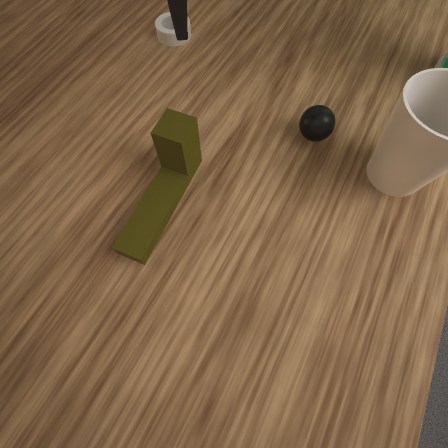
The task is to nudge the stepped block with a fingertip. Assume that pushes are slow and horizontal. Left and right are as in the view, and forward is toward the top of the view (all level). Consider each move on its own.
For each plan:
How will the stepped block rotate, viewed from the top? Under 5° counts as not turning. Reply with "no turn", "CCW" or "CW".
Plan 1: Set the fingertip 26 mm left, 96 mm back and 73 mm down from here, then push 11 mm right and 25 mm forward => no turn
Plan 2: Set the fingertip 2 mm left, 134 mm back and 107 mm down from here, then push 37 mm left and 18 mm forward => CW
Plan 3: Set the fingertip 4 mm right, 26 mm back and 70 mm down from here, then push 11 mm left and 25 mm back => no turn
